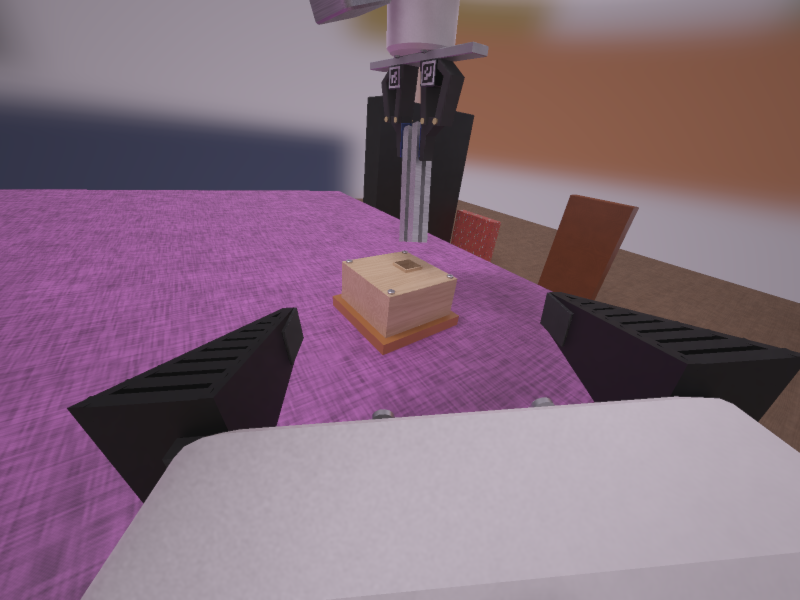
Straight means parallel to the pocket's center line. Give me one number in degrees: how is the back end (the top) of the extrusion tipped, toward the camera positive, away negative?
-18°

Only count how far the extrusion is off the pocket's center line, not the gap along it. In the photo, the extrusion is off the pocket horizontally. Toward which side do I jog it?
The left side

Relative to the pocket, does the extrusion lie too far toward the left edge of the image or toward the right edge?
It lies too far toward the right edge.

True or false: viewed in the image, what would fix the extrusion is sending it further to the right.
False

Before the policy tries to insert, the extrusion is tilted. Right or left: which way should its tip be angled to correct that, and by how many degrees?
Left, 5 degrees
